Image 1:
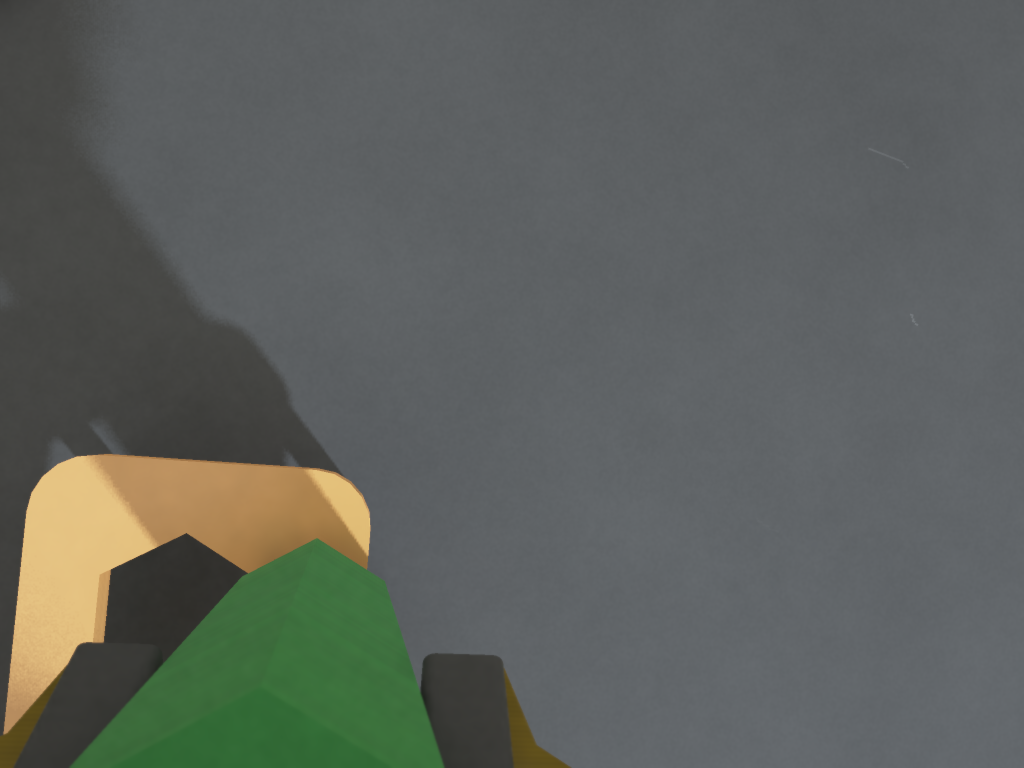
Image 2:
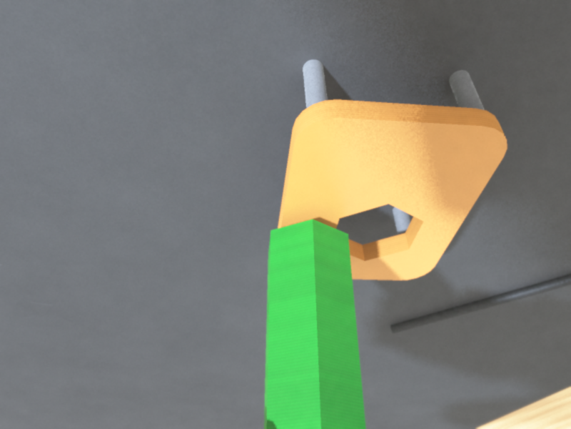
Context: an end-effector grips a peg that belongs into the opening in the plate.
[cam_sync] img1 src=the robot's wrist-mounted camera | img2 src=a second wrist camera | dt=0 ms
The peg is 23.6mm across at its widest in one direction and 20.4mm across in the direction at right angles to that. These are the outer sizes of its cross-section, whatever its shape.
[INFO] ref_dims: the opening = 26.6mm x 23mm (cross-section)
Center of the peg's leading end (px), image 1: [311, 619]
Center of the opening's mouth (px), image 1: [177, 625]
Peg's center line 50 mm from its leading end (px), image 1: [291, 708]
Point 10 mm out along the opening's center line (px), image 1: [162, 640]
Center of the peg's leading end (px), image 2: [307, 244]
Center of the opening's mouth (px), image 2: [375, 234]
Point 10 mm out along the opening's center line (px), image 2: [381, 265]
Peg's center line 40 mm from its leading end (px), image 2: [311, 394]
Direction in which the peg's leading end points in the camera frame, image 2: [0.00, -0.81, 0.59]
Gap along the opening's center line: 2.5 mm
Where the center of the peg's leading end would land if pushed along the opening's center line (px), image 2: [306, 236]
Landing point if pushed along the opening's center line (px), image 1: [312, 616]

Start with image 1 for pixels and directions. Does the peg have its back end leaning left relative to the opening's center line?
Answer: No

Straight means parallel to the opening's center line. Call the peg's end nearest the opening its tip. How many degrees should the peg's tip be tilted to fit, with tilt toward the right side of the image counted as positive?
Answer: 2°

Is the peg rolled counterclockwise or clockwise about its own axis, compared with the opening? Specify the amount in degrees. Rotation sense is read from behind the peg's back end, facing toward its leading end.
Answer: Counterclockwise, 1°

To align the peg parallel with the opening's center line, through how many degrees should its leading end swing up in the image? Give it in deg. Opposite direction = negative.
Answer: +2

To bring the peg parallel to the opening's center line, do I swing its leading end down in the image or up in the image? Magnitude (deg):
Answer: Up, 2°

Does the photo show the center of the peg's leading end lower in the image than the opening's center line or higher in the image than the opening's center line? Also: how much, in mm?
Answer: Higher, 0.7 mm

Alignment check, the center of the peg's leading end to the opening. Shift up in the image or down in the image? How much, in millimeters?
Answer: Down, 0.7 mm

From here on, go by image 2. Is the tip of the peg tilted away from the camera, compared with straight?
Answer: No

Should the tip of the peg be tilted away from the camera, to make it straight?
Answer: Yes
